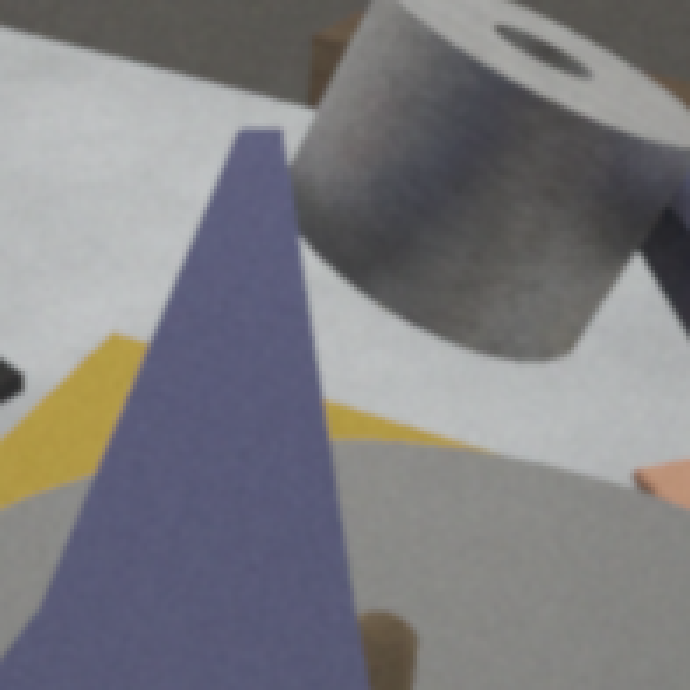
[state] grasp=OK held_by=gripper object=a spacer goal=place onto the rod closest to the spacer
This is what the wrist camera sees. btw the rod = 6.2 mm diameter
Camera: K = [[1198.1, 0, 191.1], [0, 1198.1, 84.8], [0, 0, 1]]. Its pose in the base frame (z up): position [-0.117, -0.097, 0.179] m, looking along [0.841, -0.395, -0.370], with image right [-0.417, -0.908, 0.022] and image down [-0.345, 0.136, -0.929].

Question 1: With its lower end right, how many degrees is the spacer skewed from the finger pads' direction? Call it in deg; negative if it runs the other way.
-22
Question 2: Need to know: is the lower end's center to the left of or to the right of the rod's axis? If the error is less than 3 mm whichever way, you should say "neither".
neither
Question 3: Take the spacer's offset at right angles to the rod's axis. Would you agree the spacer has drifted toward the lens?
No
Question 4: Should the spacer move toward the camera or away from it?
toward
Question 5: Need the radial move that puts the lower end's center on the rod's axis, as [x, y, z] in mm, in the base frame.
[-0.7, 0.9, 0.0]
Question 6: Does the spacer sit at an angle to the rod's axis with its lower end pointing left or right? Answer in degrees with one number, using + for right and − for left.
-21
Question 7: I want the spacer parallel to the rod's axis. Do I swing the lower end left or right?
right
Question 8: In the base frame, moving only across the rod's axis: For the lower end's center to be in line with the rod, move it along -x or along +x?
-x
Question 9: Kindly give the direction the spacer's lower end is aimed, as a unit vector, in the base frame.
[0.16, 0.34, -0.93]
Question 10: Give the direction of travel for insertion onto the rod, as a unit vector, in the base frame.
[0.00, 0.00, -1.00]
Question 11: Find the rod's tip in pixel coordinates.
[383, 626]
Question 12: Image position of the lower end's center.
[426, 255]
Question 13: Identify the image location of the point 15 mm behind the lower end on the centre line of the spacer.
[522, 88]
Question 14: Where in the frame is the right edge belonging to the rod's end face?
[404, 630]
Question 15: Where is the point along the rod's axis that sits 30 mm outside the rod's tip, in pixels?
[415, 331]
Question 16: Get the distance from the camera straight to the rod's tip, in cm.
11.5 cm
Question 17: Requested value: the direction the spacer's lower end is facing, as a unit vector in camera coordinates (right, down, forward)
[-0.39, 0.85, 0.34]
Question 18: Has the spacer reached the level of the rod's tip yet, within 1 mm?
no
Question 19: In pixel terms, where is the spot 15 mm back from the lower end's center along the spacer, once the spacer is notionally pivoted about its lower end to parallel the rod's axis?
[446, 72]
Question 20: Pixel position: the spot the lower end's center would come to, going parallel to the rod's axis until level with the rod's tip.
[387, 617]
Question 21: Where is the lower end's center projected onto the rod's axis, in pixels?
[422, 262]
